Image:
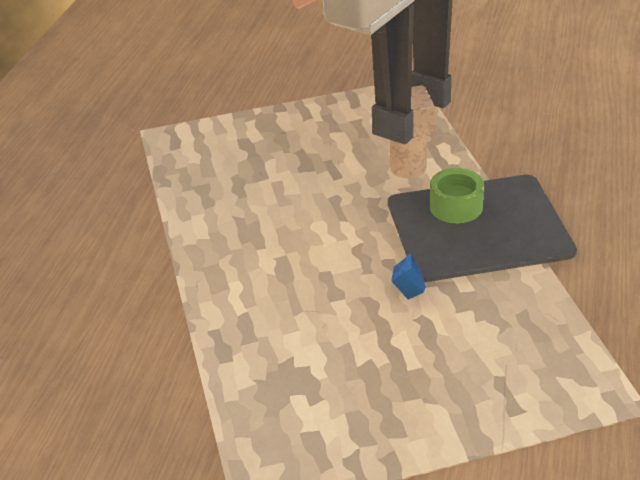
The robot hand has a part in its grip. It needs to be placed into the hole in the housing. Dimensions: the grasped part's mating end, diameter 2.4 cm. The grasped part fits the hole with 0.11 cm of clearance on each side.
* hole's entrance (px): (456, 183)
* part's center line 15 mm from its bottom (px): (408, 149)
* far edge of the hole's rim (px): (456, 171)
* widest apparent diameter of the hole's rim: 39 px
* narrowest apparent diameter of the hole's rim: 23 px
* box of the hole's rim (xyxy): [437, 171, 476, 194]
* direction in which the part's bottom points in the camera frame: [0.06, 0.78, 0.62]

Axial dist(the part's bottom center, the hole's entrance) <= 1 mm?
no
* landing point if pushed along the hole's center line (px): (408, 181)
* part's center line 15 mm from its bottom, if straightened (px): (408, 149)

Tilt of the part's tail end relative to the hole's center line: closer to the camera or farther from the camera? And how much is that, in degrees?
farther, 1°

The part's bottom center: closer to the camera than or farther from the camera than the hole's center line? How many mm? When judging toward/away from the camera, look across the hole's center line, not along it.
farther, 1.4 mm
